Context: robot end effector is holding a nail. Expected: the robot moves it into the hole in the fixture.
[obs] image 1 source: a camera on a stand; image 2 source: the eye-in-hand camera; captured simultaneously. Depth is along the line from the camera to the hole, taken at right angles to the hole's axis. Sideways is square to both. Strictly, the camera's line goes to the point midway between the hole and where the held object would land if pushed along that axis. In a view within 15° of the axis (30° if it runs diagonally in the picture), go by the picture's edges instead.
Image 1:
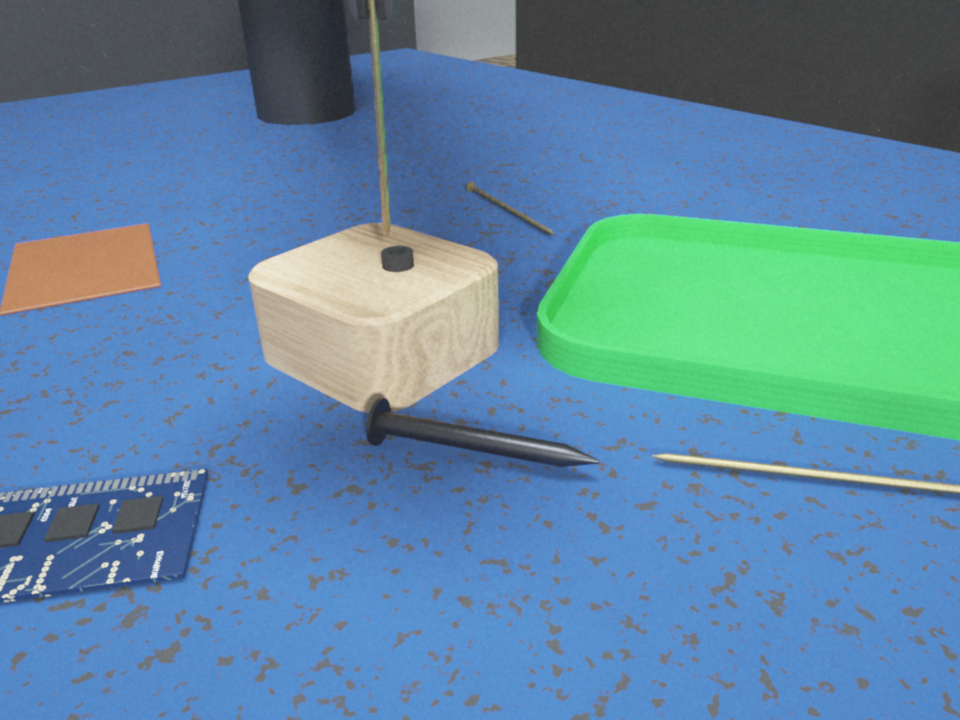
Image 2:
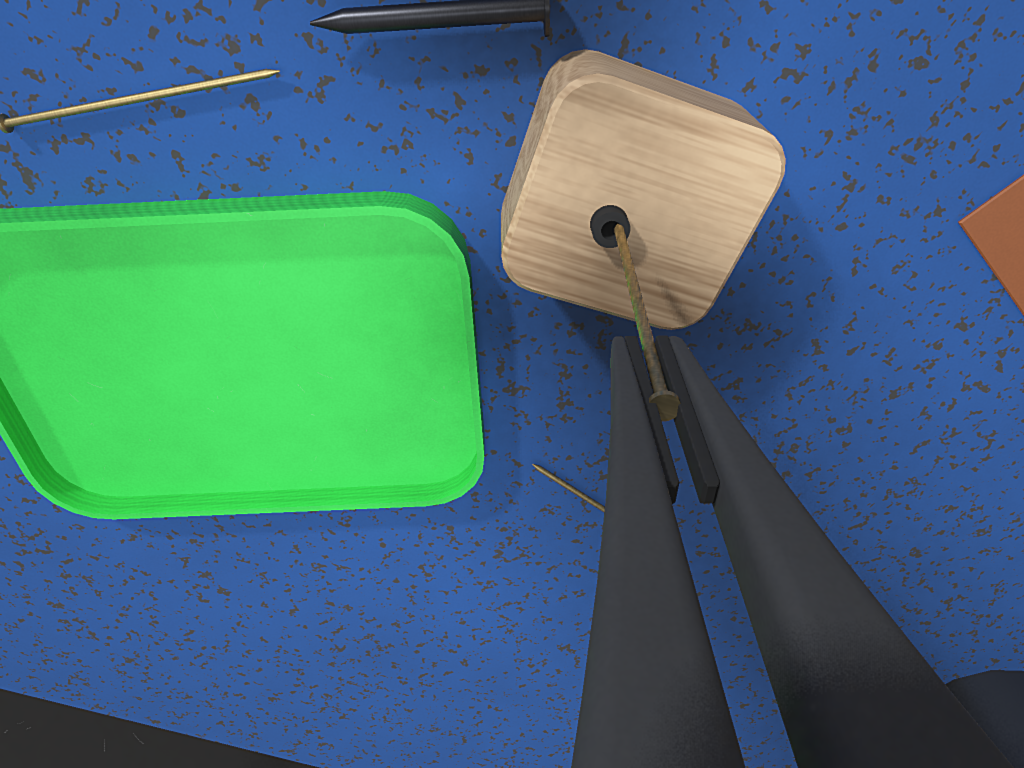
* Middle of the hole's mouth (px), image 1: [397, 251]
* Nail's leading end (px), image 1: [387, 236]
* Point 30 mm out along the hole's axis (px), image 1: [388, 148]
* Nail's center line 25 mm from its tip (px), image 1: [381, 149]
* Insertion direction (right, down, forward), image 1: [0.02, 0.86, 0.50]
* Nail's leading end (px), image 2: [617, 224]
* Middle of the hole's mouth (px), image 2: [611, 230]
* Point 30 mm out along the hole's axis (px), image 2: [630, 288]
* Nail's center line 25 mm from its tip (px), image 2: [628, 267]
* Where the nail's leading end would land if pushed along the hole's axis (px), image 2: [614, 214]
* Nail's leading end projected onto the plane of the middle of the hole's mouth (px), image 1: [389, 256]
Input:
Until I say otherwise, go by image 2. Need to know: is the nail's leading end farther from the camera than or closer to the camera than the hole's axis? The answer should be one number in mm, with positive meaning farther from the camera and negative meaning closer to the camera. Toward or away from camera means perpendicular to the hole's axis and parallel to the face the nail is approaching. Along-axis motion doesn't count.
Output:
-3.7
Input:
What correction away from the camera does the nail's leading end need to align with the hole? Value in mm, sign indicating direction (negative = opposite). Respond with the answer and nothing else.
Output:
3.7
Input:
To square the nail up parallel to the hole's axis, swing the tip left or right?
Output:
Left
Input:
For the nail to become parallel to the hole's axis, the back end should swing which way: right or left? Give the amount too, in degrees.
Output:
2° right
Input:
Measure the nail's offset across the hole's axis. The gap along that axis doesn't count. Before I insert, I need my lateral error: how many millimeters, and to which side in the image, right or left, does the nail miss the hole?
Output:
1.9 mm, right
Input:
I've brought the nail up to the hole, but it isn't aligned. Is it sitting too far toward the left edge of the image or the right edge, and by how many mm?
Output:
The right edge, 1.9 mm
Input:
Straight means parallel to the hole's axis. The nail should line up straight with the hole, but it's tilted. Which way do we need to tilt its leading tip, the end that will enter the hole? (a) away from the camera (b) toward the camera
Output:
b
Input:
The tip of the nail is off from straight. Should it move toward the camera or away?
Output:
toward
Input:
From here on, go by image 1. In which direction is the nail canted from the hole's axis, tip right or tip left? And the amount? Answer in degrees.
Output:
1° left
